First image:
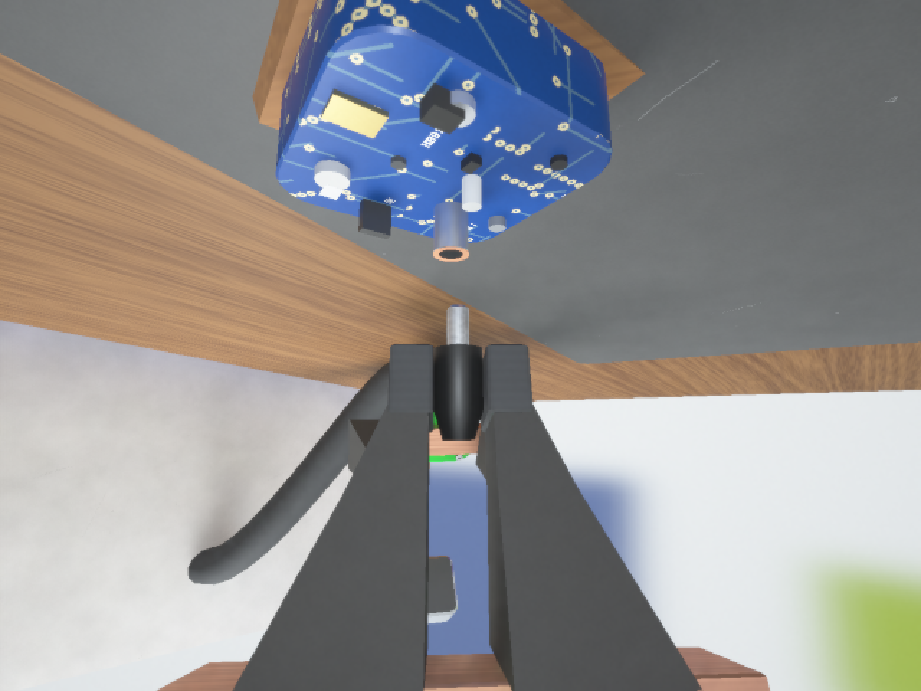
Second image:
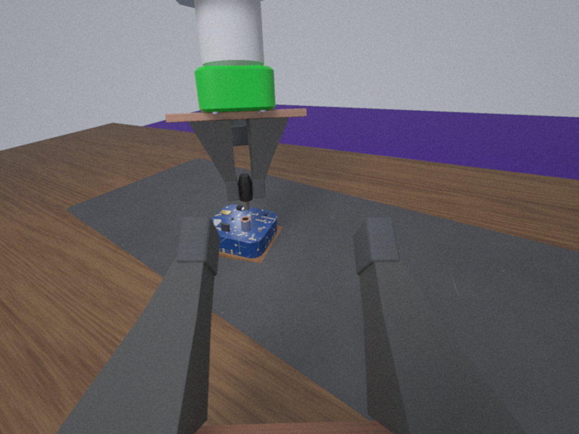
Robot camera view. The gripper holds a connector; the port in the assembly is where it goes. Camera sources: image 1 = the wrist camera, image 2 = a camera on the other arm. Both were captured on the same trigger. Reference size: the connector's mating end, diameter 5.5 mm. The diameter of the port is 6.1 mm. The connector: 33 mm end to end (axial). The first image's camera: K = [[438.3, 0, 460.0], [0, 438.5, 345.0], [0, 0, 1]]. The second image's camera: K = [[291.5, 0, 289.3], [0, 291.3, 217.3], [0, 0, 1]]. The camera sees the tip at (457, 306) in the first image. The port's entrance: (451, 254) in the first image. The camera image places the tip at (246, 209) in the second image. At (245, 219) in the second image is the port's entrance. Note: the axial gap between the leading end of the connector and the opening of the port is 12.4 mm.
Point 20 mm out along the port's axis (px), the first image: (451, 332)
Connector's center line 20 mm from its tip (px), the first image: (458, 385)
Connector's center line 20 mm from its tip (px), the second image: (245, 189)
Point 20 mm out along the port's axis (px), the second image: (243, 200)
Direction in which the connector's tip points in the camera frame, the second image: [-0.01, 0.84, 0.54]
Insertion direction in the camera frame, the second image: [-0.01, 0.84, 0.54]
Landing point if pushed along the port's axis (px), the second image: (247, 220)
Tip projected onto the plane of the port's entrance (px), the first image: (457, 260)

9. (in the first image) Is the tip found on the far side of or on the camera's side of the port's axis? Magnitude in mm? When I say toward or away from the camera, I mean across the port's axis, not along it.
3.8 mm to the far side

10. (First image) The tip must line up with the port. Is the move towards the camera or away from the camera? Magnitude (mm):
3.8 mm towards

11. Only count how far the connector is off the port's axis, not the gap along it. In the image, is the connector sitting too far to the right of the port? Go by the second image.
Yes
